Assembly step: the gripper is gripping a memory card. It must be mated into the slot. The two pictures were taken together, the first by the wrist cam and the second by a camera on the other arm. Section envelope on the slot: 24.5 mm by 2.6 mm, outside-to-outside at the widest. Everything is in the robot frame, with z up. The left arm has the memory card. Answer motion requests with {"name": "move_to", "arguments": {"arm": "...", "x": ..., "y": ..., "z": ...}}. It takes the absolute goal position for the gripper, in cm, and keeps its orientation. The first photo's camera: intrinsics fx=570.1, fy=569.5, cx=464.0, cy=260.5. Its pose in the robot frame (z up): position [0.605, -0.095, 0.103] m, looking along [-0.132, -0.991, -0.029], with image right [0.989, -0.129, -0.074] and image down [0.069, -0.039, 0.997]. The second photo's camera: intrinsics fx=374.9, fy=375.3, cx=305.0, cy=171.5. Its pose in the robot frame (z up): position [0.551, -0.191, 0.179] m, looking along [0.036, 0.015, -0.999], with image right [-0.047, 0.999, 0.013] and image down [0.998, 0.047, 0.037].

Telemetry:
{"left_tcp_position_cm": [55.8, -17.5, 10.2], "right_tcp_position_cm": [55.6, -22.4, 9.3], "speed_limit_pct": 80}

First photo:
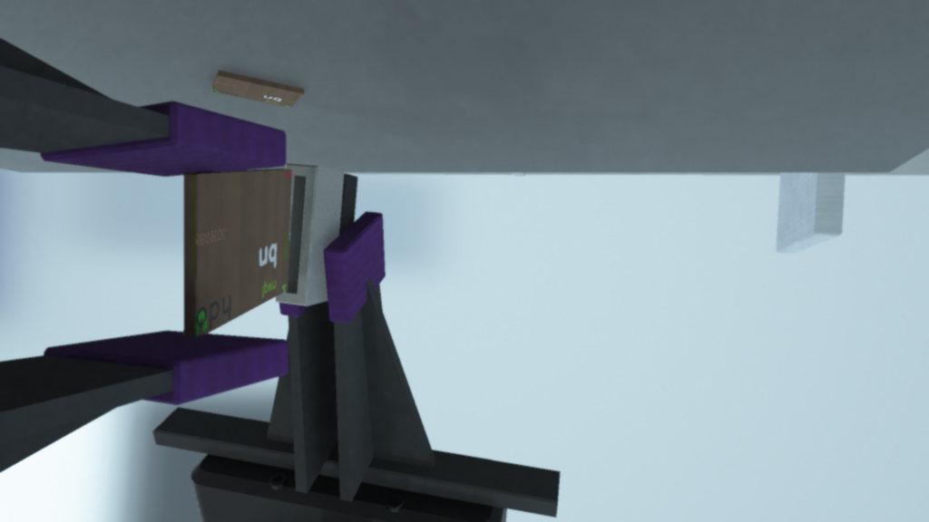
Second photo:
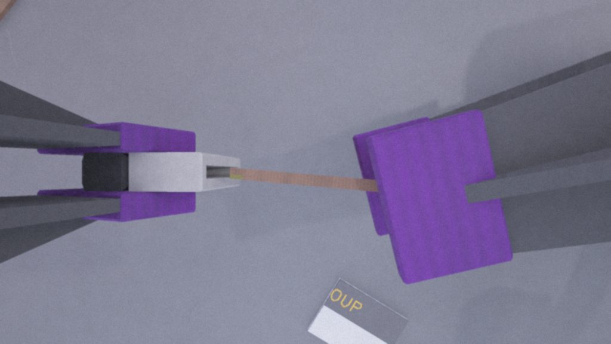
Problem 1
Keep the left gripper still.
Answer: {"name": "move_to", "arguments": {"arm": "left", "x": 55.8, "y": -17.5, "z": 10.2}}
